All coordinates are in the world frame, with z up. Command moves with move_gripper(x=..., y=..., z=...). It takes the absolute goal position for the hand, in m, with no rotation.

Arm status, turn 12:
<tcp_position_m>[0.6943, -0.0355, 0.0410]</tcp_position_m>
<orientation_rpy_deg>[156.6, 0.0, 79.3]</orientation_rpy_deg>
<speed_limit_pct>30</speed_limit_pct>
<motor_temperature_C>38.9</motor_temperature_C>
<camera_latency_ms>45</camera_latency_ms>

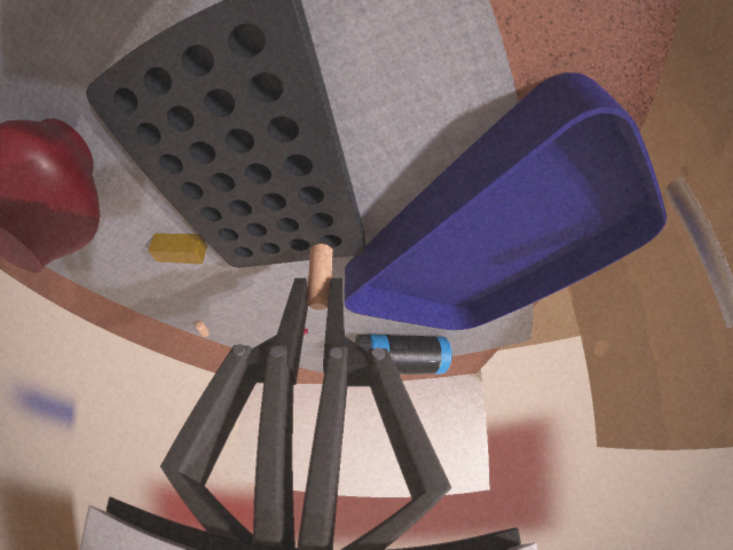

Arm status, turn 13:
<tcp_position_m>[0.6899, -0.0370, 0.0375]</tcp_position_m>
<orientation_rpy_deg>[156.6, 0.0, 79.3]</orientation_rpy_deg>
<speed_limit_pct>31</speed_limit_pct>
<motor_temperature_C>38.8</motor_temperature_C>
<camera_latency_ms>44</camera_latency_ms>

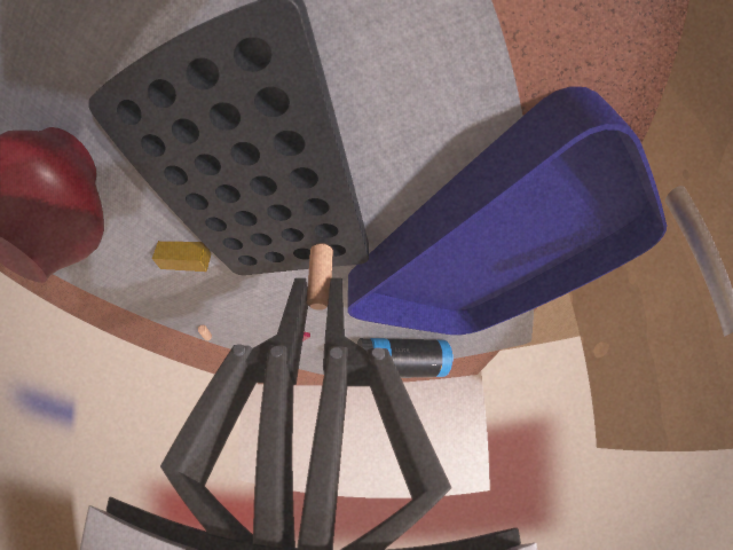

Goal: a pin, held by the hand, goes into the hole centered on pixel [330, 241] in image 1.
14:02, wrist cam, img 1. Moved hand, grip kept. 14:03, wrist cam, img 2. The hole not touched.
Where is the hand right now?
[0.6899, -0.0370, 0.0375]
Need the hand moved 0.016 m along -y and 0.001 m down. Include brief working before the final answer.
Now at [0.6899, -0.0370, 0.0375]
Move by [0.0000, -0.0160, -0.0010]
x: 0.6899 + 0.0000 = 0.6899
y: -0.0370 - 0.0160 = -0.0530
z: 0.0375 - 0.0010 = 0.0365
So: move_gripper(x=0.6899, y=-0.0530, z=0.0365)
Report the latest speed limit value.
31%
